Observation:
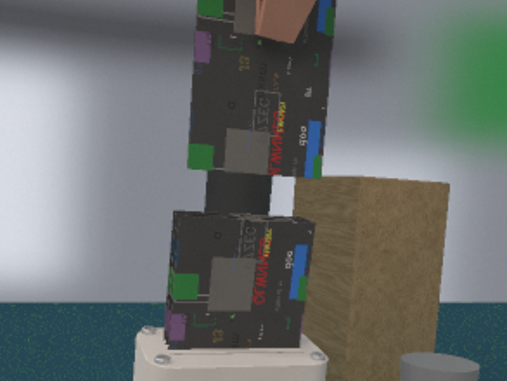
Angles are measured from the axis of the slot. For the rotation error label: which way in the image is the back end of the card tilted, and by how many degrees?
Left, 2°
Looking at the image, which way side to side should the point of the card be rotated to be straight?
Left
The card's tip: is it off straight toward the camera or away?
Toward, by 6°.
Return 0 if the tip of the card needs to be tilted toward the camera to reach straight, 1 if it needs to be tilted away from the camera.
1
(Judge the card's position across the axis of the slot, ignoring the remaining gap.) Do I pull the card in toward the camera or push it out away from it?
Pull it in toward the camera, 9.2 mm.
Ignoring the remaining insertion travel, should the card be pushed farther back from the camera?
No.
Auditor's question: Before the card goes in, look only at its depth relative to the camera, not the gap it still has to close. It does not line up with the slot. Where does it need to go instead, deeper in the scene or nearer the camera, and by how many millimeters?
Nearer the camera, 9.2 mm
